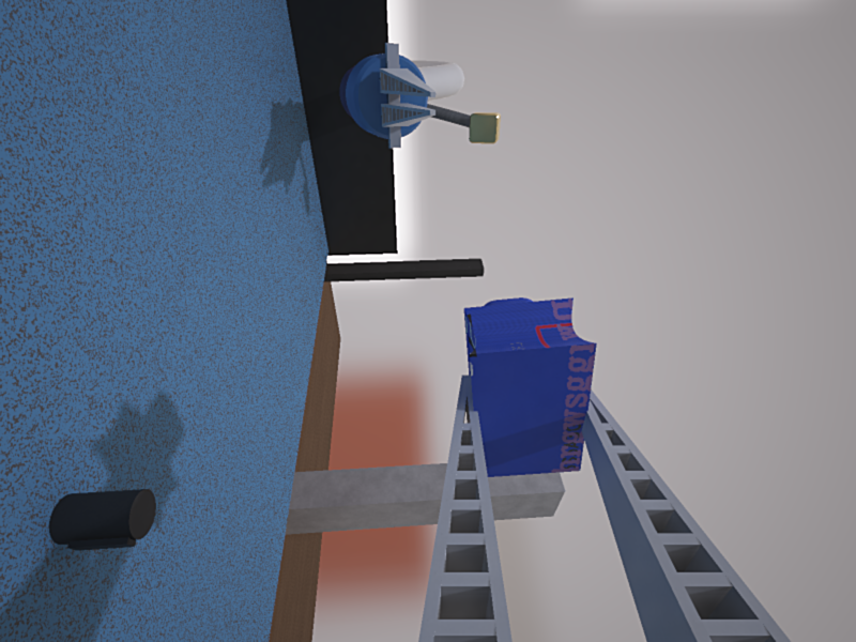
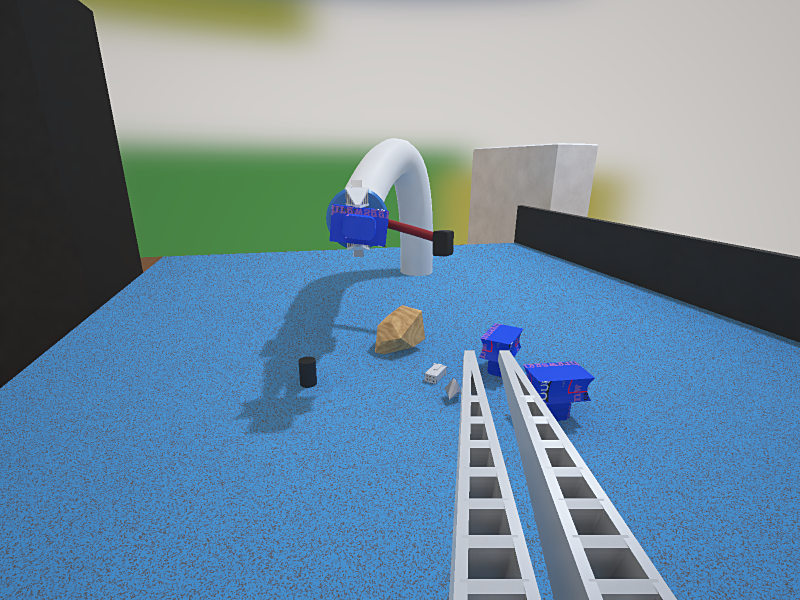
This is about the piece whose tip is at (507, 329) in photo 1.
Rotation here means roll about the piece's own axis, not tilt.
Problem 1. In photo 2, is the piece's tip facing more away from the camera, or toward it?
Toward
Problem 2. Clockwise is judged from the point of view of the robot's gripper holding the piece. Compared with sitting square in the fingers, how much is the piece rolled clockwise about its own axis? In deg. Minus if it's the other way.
-6
